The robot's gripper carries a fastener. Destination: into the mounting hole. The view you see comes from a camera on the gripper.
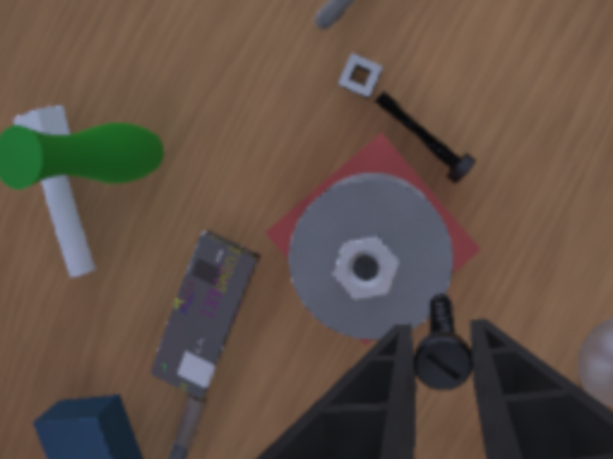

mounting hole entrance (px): [365, 269]
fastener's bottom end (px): [440, 304]
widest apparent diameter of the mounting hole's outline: 27 px
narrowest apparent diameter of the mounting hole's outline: 26 px
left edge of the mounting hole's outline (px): [352, 269]
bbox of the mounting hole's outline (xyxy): [352, 255, 379, 282]
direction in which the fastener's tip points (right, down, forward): [-0.02, -0.05, 1.00]
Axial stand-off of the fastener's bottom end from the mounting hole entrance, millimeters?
Hard to tell from nearly end-on: about 4 to 27 mm. A side view would help.
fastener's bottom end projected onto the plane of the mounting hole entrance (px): [438, 298]
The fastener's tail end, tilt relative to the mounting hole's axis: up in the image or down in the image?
down
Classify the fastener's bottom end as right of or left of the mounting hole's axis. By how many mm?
right, 25 mm
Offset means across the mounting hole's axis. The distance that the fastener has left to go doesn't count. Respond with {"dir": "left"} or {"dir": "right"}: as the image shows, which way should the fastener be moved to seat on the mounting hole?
{"dir": "left"}
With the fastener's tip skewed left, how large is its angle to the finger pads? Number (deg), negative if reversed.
-1
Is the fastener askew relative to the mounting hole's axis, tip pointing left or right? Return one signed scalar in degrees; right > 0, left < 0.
5
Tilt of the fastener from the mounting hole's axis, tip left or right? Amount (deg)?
right, 5°
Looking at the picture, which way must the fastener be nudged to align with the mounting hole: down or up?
Up
